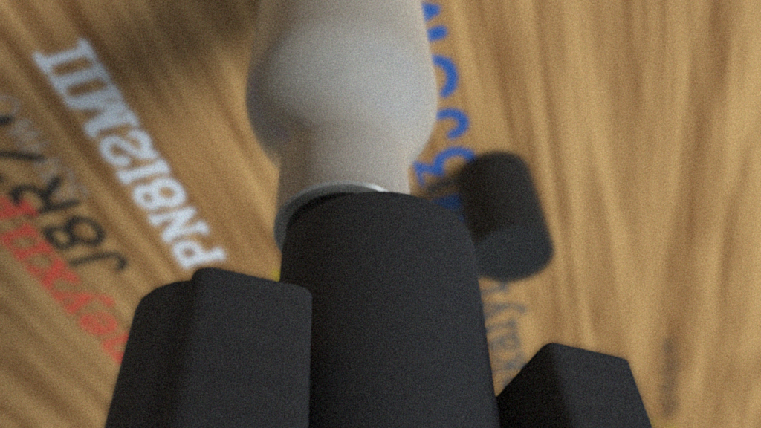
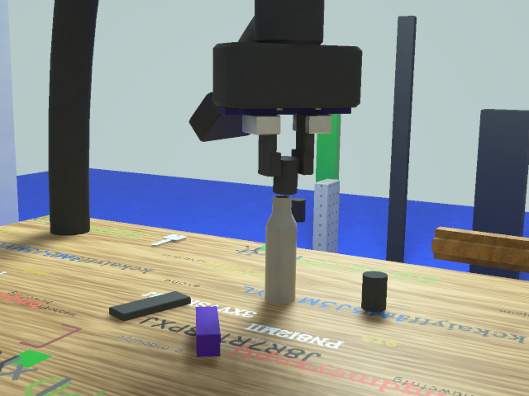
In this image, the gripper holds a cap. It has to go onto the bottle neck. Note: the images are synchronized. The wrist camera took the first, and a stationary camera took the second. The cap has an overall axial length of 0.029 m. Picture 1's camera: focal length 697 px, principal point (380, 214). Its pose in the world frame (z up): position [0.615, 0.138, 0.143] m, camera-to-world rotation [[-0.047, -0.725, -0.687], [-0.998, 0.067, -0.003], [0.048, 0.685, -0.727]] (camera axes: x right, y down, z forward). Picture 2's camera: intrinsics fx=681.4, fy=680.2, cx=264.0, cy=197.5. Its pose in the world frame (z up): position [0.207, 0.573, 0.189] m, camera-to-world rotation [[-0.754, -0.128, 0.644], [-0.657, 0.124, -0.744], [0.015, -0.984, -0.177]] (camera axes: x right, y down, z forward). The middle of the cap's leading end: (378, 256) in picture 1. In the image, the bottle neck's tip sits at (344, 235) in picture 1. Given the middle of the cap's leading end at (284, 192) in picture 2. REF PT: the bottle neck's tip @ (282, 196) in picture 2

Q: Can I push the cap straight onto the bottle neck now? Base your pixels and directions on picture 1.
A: Not yet. Tilt the cap's tail end 4° nearer to the camera, pivoting on its leading end. Shift the cap 3.6 mm to the left. Then push it straight on.
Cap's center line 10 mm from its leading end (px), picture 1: (379, 337)
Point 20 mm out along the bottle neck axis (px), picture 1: (346, 395)
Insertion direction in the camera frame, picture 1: [-0.05, -0.69, 0.73]
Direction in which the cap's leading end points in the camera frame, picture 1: [-0.02, -0.74, 0.68]
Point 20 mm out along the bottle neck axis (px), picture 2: (282, 172)
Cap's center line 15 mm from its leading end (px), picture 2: (285, 174)
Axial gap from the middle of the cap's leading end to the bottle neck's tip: 3.5 mm
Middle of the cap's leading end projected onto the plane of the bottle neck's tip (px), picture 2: (284, 196)
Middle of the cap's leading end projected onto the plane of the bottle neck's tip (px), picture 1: (376, 233)
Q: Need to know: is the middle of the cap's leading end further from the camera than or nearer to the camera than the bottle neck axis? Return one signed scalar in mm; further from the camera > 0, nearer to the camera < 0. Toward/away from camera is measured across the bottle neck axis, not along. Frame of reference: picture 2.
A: 2.8
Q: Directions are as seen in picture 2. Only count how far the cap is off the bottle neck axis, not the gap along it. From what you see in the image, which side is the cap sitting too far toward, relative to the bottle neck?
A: The right
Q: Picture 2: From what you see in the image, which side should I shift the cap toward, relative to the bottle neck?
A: The left
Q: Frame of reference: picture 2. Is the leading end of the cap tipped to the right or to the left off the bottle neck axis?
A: Left
